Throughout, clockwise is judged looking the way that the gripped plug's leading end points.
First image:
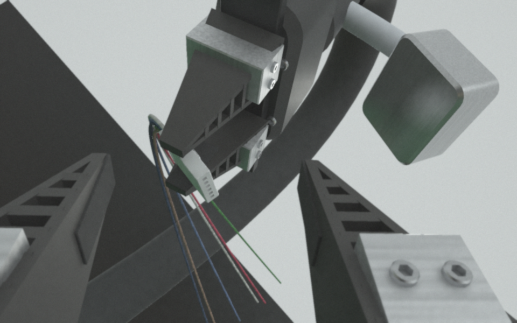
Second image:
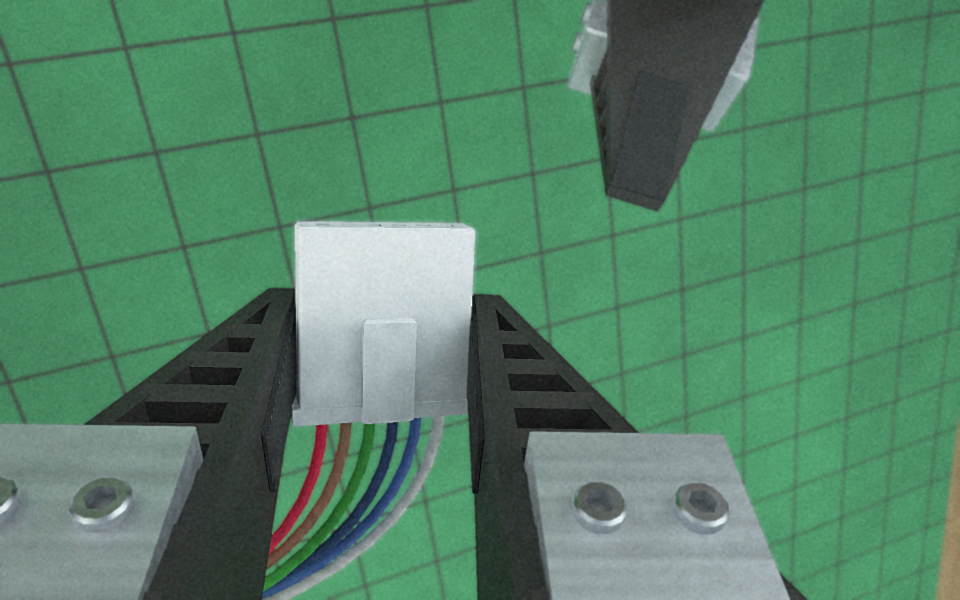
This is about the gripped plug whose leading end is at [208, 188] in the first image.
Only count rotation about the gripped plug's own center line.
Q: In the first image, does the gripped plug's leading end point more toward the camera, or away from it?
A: Toward

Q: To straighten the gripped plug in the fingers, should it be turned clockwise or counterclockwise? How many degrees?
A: Counterclockwise, 13 degrees
